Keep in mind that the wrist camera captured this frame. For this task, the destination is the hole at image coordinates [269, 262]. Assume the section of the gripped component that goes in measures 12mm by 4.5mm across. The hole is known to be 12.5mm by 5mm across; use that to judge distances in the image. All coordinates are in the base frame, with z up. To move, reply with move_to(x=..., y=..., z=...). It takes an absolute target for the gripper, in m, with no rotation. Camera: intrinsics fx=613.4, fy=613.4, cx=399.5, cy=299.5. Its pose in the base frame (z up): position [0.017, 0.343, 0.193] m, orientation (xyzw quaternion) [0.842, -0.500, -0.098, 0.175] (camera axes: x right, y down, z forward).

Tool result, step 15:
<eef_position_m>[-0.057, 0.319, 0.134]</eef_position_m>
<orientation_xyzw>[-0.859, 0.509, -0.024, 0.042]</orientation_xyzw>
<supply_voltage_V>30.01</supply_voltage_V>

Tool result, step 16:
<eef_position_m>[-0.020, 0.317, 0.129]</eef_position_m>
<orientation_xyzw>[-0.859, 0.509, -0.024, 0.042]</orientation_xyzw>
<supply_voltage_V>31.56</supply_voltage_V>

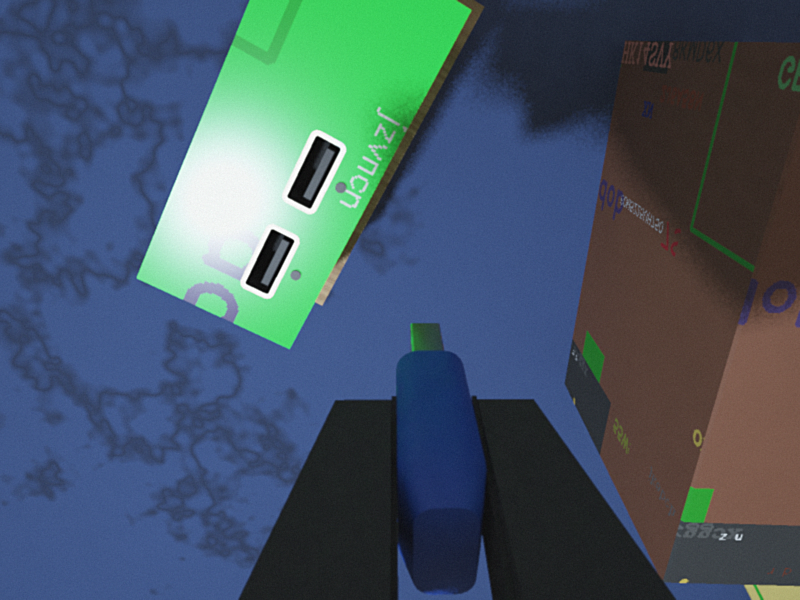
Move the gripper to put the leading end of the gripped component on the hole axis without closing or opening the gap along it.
move_to(x=-0.027, y=0.345, z=0.129)
